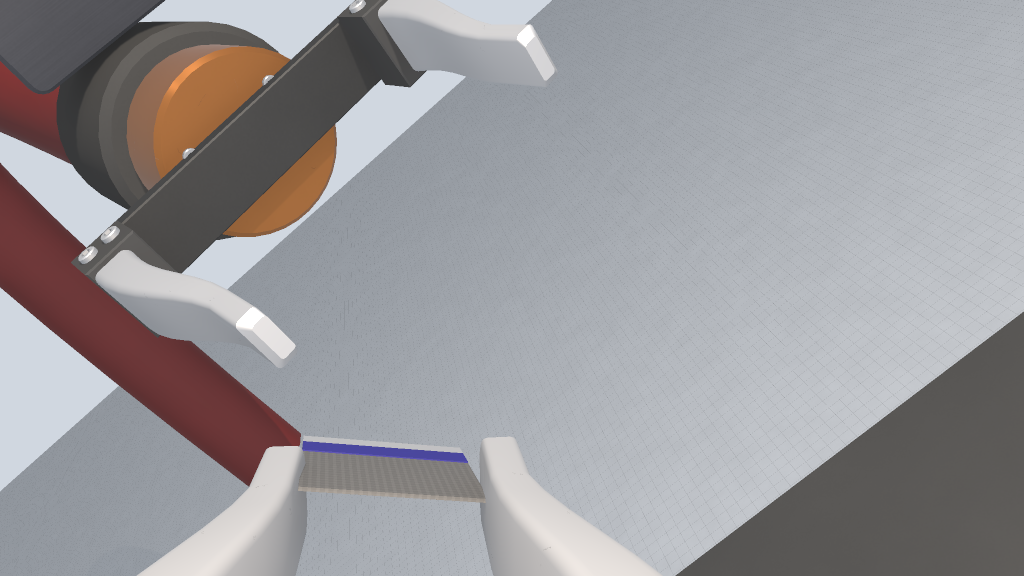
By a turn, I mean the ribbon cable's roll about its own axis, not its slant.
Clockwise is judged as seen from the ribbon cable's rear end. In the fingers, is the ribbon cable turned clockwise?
yes
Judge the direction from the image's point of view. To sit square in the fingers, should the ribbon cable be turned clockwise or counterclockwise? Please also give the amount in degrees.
counterclockwise, 8°
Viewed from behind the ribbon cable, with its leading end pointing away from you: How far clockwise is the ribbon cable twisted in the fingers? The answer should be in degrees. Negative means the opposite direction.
8
